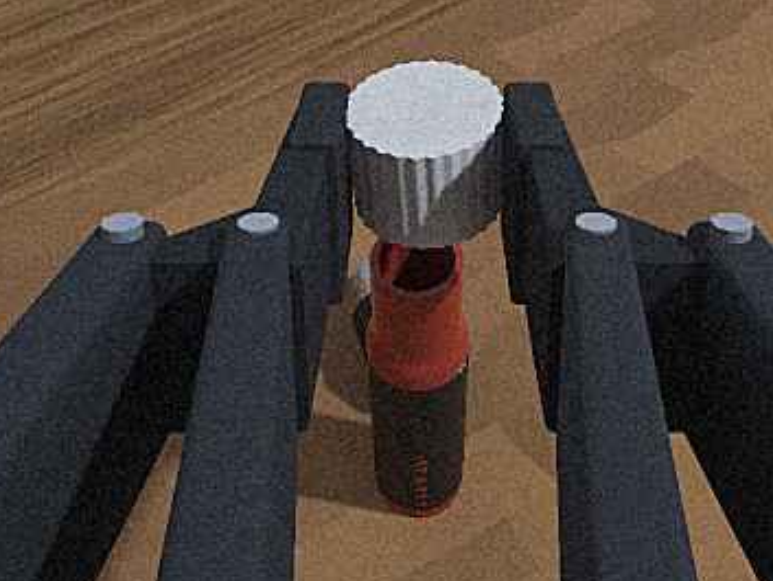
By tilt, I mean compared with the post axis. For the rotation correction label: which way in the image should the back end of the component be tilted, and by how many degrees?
Right, 3°
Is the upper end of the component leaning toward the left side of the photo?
Yes
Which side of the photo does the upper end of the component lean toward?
The left.
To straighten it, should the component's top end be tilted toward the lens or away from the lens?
Toward the lens, 8 degrees.
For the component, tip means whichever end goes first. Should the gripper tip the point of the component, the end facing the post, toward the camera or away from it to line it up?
Away from it
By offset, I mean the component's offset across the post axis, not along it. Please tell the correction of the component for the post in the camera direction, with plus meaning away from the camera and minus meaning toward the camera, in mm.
+5 mm
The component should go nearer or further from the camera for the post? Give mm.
Further, 5 mm.
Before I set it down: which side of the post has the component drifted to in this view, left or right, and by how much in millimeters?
Right, 2 millimeters
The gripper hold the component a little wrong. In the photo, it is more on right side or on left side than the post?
Right side
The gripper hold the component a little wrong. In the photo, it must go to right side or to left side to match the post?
Left side
